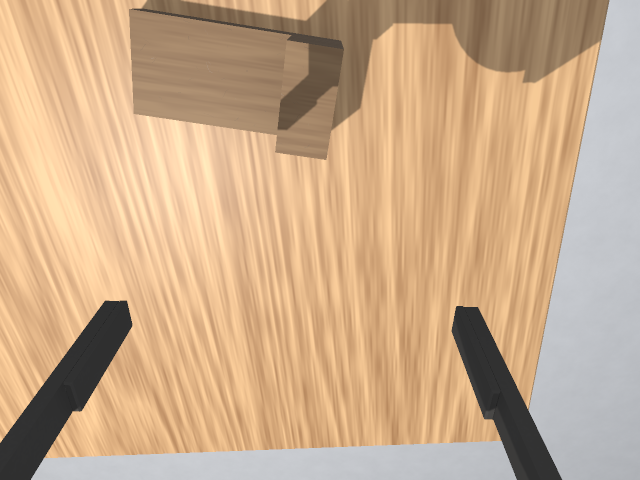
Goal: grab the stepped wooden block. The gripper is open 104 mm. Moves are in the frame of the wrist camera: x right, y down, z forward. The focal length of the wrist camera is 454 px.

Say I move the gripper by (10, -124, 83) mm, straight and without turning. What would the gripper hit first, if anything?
Nothing

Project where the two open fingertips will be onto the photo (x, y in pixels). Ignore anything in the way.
(219, 40) and (425, 43)

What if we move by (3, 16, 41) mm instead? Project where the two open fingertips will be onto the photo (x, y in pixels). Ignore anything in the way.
(179, 336) and (431, 340)

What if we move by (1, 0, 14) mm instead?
(150, 306) and (444, 311)

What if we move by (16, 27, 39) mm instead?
(210, 362) and (465, 367)

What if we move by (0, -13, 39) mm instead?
(170, 265) and (425, 269)
